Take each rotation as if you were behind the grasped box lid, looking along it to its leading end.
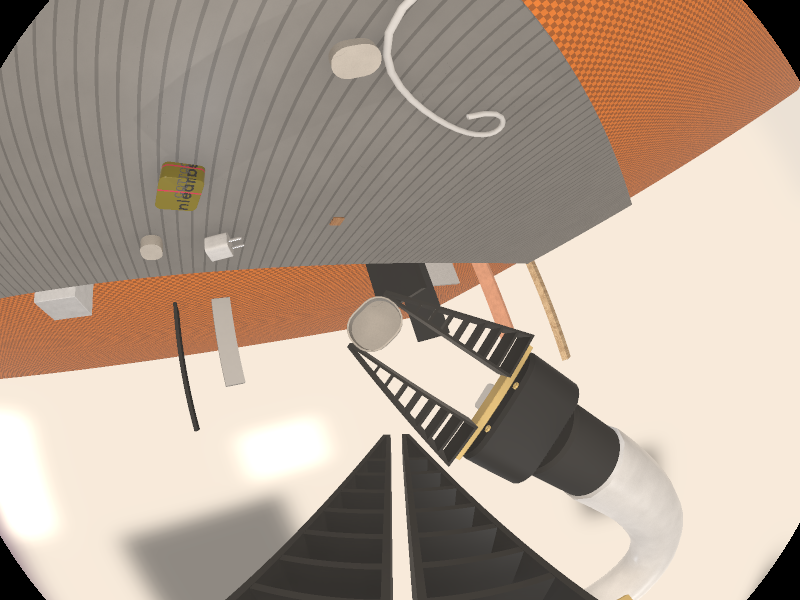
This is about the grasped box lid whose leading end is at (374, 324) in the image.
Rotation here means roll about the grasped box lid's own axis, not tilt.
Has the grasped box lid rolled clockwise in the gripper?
No
